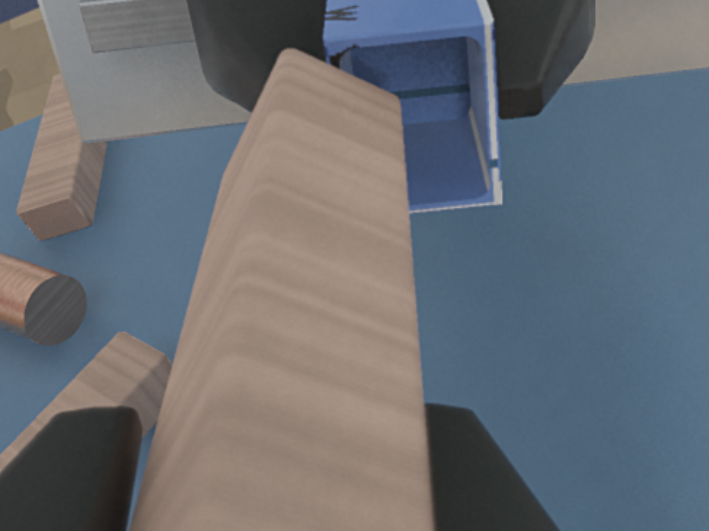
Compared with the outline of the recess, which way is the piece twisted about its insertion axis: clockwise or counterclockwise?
It's twisted clockwise.
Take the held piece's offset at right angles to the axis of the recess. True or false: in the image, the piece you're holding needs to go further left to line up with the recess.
False
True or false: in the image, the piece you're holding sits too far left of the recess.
True
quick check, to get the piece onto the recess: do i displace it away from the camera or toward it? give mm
toward the camera, 2 mm
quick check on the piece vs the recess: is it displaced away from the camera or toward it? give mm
away from the camera, 2 mm
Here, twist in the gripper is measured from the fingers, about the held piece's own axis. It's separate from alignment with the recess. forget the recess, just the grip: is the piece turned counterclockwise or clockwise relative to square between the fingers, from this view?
clockwise
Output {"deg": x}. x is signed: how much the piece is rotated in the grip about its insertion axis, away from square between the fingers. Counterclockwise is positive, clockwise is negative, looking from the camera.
{"deg": -26}
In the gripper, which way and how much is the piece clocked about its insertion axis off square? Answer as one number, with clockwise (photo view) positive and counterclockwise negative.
26°
